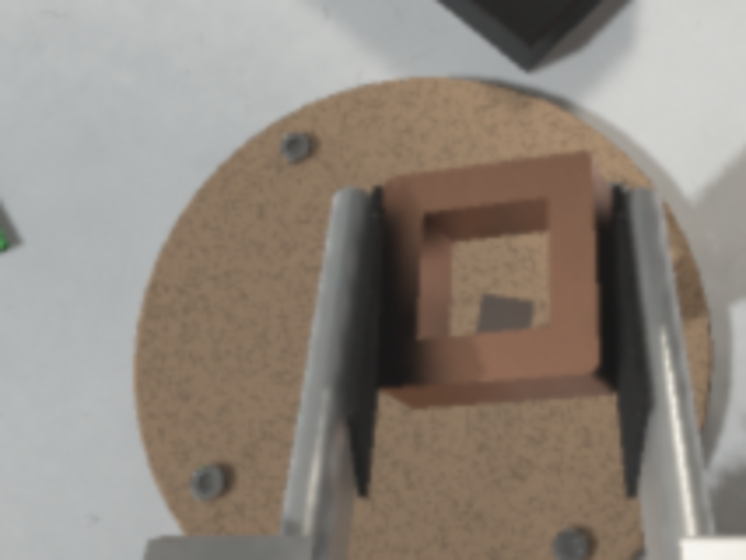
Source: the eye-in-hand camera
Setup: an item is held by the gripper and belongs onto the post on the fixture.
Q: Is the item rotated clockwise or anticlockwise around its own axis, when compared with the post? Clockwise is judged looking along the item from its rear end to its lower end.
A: anticlockwise

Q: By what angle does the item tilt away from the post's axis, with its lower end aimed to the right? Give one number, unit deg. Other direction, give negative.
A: +19

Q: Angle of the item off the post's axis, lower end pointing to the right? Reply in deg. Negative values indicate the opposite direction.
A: +19

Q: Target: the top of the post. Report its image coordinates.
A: [504, 322]

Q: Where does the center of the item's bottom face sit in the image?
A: [510, 295]

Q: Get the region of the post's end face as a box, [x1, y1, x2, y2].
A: [473, 292, 534, 353]

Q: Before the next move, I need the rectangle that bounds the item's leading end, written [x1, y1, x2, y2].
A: [405, 183, 620, 410]

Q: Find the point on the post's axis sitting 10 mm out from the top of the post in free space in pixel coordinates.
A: [504, 304]

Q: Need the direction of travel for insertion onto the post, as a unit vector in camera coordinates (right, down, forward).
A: [0.00, 0.41, 0.91]

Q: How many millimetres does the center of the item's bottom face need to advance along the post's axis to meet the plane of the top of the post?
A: Unclear from nearly end-on: roughly 11 to 28 mm. A look from the side would help.

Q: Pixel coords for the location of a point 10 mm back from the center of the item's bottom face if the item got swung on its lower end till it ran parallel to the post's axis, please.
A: [511, 273]
